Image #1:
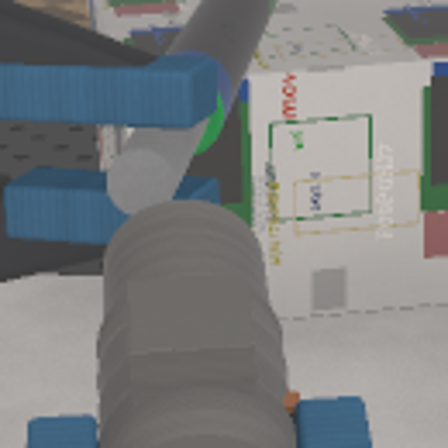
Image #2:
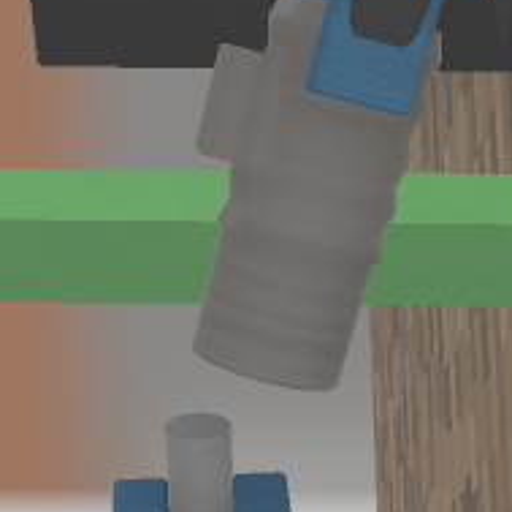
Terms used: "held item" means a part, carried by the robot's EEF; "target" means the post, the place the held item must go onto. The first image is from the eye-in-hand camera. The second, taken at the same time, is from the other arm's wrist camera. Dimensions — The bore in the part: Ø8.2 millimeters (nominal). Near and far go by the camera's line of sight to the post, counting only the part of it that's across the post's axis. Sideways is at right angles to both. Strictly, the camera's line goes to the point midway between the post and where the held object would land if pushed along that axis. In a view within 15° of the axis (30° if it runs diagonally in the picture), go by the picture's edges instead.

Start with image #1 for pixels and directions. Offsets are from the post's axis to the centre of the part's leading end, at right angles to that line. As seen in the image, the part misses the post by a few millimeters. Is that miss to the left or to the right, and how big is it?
To the right, 8 mm

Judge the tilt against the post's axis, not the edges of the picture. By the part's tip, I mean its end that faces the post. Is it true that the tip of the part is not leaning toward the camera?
No

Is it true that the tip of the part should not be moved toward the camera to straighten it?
Yes

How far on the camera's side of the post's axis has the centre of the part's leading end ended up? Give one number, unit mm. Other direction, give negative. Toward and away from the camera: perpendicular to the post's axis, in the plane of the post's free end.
-5

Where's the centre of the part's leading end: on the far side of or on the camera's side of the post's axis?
far side

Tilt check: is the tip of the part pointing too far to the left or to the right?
left

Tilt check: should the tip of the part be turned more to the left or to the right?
right
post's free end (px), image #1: (140, 183)
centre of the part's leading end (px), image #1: (183, 267)
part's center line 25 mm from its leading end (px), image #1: (194, 409)
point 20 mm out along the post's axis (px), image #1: (112, 234)
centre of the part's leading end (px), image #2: (264, 366)
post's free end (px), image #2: (197, 426)
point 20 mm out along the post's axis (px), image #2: (190, 256)
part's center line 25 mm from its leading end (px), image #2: (323, 150)
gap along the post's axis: 5 mm
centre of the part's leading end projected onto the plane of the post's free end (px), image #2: (264, 405)
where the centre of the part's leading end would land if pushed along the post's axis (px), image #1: (188, 254)
